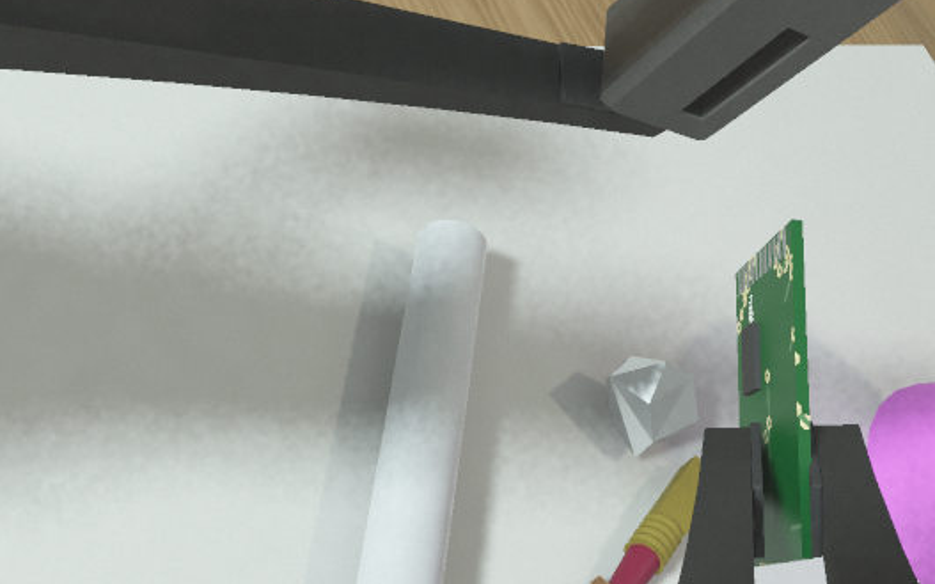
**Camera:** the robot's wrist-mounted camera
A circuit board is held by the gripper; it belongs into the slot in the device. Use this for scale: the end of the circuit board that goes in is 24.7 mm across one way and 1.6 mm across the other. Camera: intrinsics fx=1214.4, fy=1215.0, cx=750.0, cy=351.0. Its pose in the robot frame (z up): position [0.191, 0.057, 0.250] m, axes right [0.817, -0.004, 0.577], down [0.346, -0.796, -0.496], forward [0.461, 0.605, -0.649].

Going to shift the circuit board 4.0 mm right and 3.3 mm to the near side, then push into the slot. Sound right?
No. That move goes the wrong way. Tilt the circuit board's rear end 3° left and 6° to the near side, pivoting on its tip. Twist it 17° clockwise, as seen from its rear end. Shift the circuit board 4.0 mm left and 3.3 mm to the near side. Then push it straight in.

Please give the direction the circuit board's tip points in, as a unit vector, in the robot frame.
[-0.26, 0.91, 0.33]

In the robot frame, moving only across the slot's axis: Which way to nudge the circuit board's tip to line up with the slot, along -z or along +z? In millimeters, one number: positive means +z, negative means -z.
+0.3

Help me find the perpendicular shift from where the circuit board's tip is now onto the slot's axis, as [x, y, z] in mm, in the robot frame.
[-5.1, -1.0, 0.3]

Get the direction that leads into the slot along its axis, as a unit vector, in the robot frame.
[-0.16, 0.95, 0.28]

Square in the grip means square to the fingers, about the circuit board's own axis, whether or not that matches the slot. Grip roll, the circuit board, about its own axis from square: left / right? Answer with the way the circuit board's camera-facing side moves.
right
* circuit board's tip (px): (766, 247)
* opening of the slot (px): (742, 77)
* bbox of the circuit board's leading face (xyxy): [735, 218, 802, 272]
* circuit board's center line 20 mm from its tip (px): (771, 393)
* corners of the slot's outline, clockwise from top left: (681, 112), (788, 29), (810, 38), (701, 119)
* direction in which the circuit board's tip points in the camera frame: [-0.03, -0.98, 0.21]
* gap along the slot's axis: 24.0 mm
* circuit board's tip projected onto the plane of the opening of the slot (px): (770, 90)
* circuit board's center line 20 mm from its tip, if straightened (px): (763, 389)
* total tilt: 7°
